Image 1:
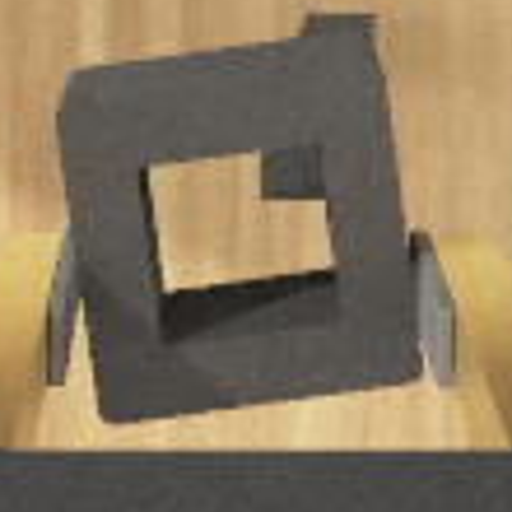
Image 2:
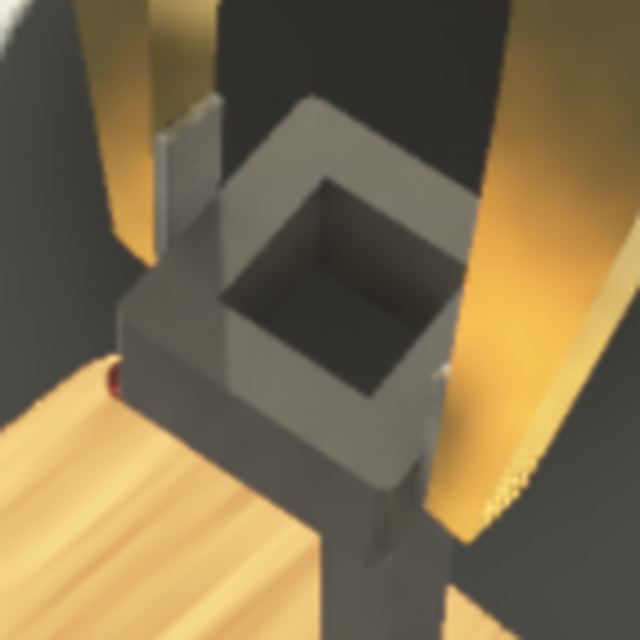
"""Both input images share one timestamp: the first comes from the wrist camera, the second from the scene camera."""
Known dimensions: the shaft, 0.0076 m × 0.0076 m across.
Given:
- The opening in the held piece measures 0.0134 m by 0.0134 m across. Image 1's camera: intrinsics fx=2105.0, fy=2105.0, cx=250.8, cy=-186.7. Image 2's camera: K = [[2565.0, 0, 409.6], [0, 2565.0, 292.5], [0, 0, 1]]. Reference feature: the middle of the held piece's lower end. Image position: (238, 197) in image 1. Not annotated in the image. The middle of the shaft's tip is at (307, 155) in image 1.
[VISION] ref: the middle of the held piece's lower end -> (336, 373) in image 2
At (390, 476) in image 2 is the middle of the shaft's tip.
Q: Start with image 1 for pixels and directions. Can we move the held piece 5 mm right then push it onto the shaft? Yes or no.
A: No. Swing the held piece's rear end 6° left and 3° up in the image, pivoting on its leading end. Roll it 8° clockwise, as seen from its rear end. Then make that move, and push it straight on.

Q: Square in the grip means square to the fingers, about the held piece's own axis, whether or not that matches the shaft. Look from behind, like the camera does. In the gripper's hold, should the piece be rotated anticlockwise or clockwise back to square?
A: It should be rotated clockwise by 8 degrees.

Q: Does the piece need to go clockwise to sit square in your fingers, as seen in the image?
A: Yes

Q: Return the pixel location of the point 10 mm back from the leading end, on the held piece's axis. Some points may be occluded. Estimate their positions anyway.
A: (240, 233)

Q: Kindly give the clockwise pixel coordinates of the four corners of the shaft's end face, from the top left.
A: (262, 108), (353, 110), (352, 201), (261, 198)

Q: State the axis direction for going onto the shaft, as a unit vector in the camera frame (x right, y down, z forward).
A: [0.09, -0.04, 1.00]

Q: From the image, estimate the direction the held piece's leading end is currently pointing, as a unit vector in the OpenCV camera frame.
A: [-0.02, -0.09, 1.00]

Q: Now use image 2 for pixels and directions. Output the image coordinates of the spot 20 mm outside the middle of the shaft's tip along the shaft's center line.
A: (398, 324)

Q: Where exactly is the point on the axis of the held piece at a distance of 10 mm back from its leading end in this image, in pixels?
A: (344, 306)

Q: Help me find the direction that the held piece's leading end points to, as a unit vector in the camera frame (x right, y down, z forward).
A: [-0.08, 0.51, 0.85]

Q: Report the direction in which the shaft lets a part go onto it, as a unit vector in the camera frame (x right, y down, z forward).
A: [-0.04, 0.61, 0.79]

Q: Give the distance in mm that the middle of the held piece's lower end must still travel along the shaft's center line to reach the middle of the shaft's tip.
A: 11 mm

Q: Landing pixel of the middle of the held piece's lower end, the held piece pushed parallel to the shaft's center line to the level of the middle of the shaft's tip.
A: (334, 451)

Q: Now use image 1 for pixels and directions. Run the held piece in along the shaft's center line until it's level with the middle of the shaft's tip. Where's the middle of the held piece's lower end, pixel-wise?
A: (250, 169)
